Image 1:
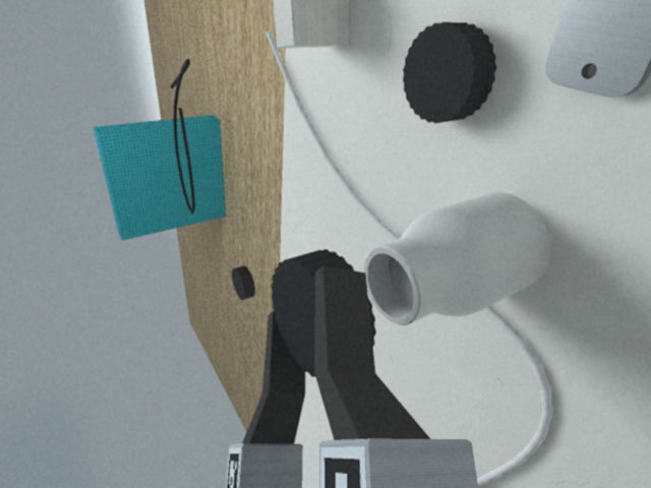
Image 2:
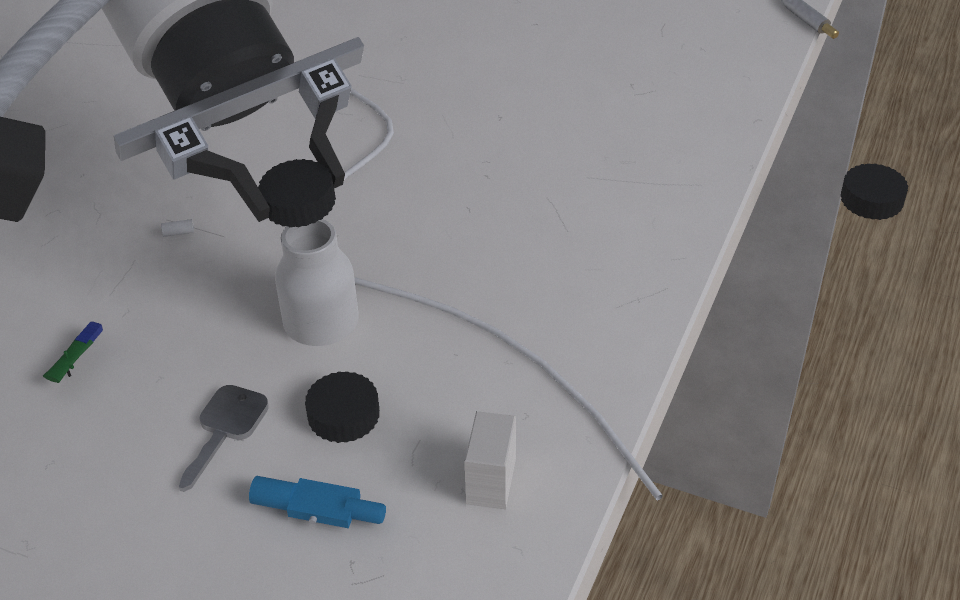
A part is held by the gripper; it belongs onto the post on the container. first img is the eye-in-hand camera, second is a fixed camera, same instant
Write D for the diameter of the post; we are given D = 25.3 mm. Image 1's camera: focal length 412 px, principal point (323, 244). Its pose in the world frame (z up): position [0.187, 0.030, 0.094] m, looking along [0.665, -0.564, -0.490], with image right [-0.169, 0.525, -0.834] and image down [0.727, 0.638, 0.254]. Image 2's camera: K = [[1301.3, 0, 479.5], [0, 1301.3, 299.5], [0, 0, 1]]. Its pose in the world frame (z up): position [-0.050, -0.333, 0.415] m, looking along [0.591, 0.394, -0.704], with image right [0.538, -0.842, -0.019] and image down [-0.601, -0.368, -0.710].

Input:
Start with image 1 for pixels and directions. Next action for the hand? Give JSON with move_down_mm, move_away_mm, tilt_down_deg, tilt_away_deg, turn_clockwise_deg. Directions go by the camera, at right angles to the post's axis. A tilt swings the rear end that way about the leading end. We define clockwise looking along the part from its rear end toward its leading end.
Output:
{"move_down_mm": 0.3, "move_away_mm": 1.9, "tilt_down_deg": 0, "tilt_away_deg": 3, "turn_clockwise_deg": 0}
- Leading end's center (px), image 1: (335, 306)
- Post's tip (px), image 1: (389, 286)
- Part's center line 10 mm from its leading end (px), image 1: (305, 318)
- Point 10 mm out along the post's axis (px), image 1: (363, 296)
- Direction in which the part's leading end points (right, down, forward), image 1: [0.81, -0.23, 0.54]
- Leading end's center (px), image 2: (299, 202)
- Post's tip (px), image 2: (308, 234)
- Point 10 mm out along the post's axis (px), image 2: (305, 218)
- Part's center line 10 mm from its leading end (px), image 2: (295, 185)
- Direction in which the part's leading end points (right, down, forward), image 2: [0.07, 0.69, 0.73]
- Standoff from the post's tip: 21 mm
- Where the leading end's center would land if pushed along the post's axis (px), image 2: (304, 236)
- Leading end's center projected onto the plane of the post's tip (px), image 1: (392, 283)
